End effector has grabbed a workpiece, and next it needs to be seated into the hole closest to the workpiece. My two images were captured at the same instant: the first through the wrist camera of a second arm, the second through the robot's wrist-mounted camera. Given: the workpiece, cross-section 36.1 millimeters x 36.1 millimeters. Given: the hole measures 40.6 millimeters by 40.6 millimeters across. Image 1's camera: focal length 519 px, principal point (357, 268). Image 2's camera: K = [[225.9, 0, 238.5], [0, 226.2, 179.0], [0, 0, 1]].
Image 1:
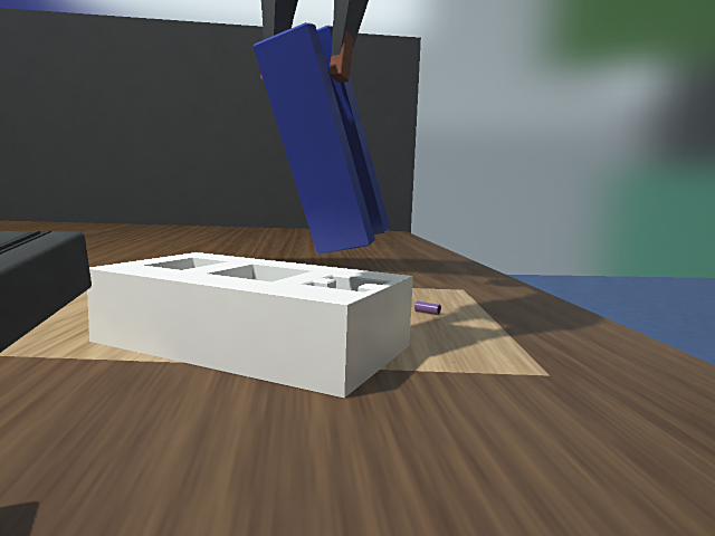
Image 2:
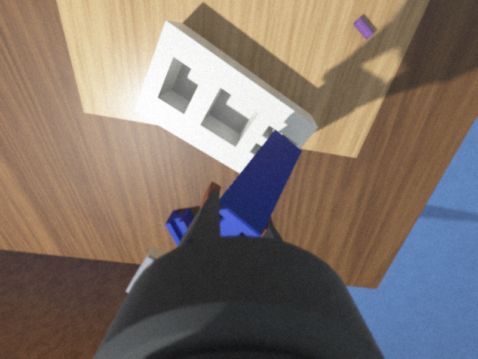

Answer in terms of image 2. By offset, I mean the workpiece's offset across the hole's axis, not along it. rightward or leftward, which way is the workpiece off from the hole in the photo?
rightward
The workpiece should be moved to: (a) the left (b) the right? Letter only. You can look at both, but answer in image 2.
a
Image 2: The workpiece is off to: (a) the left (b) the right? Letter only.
b
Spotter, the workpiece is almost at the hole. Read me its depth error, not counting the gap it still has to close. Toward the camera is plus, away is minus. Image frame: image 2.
+7.6 mm
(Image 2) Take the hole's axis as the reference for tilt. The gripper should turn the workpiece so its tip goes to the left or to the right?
So the tip goes to the left.
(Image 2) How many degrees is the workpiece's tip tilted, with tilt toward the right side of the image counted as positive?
19°
